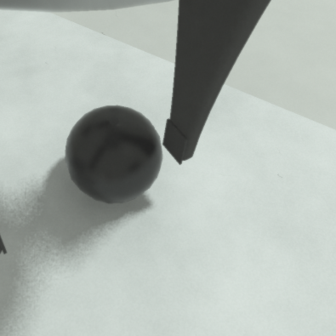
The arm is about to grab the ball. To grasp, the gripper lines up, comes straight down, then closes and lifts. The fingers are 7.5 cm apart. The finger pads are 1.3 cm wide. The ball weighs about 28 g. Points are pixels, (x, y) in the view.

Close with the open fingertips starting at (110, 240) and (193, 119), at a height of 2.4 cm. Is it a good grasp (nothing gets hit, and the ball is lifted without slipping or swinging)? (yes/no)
no
